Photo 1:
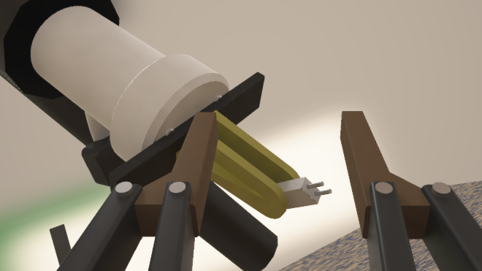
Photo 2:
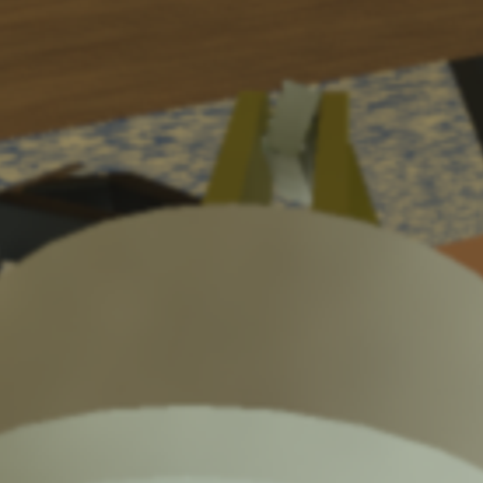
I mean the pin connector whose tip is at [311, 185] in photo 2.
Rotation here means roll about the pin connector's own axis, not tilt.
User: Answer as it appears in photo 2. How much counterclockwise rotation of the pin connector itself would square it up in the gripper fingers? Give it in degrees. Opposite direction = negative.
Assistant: 18
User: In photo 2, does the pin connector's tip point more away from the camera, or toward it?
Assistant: away
